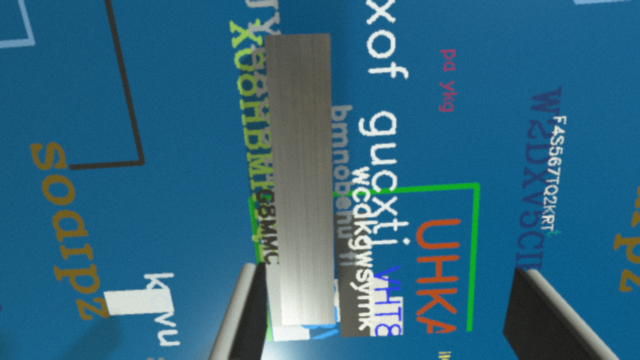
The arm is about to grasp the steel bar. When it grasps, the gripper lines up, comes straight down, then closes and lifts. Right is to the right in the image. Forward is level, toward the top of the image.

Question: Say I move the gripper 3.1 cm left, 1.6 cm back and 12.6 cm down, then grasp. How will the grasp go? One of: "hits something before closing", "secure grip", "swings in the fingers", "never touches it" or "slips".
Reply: secure grip

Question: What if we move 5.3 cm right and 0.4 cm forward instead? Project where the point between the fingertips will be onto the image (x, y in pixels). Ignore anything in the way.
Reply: (577, 287)

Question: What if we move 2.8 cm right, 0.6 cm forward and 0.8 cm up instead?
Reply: (500, 298)

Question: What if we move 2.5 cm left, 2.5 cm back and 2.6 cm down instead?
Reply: (303, 314)

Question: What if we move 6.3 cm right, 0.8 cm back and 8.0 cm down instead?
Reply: (496, 212)

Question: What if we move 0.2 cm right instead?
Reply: (396, 298)

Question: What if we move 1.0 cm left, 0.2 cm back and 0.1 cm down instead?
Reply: (351, 301)

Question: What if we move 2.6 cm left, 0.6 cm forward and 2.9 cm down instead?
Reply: (299, 234)
